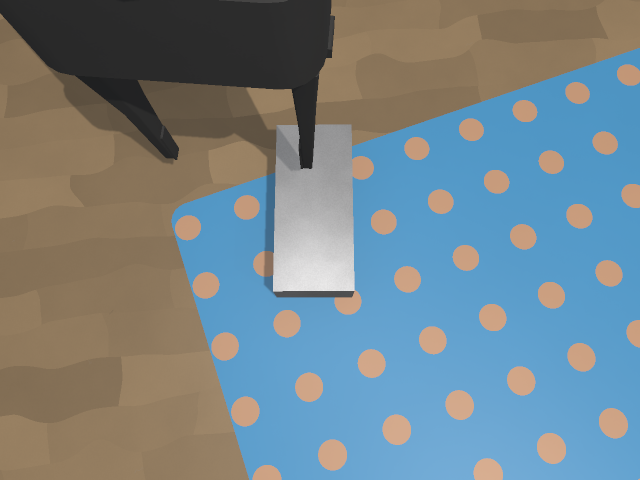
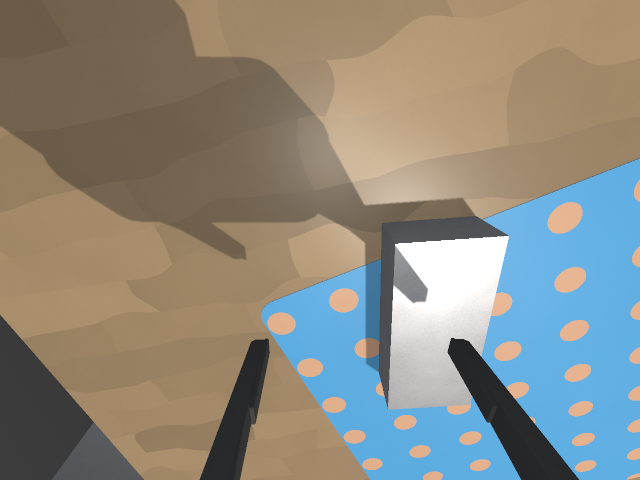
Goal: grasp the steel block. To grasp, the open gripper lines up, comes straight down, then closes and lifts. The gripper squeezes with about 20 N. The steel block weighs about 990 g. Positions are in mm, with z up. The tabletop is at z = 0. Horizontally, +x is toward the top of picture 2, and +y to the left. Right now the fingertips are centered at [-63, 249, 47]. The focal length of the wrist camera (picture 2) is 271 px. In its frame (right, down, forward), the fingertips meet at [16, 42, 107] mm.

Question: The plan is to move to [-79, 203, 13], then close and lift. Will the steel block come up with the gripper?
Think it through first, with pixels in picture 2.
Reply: Open fingertips: [367, 317] and [499, 317]
Their height above the table: 13 mm
Way in: clear.
The fingers overlap it by 12 mm from their tips.
Width at the pads: 47 mm
Once gripped, the pads press on it about 5° from head-on.
Weight: about 990 g
Center of mass: [428, 319], 2 mm horizontally from the middle of where it's gripped
The pads can hold that.
Answer: Yes.
